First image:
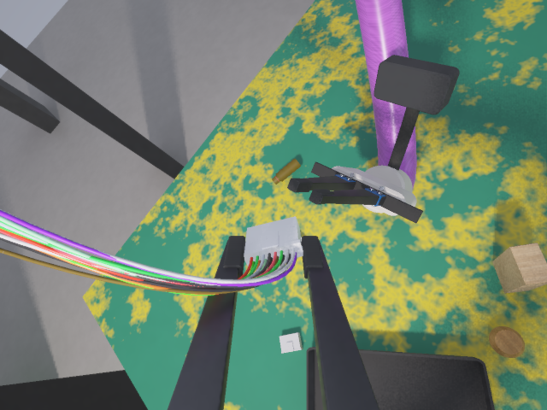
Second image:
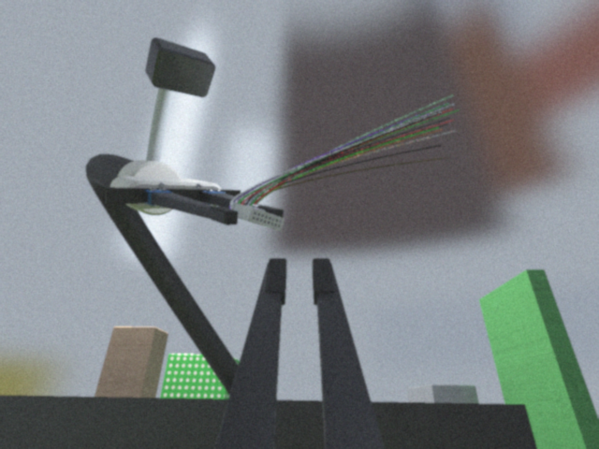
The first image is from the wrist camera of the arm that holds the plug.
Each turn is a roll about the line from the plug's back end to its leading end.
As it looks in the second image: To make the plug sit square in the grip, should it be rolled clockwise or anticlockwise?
anticlockwise
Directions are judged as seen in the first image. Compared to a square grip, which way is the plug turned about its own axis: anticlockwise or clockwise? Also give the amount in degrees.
17 deg anticlockwise
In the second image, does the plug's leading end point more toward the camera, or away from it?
toward
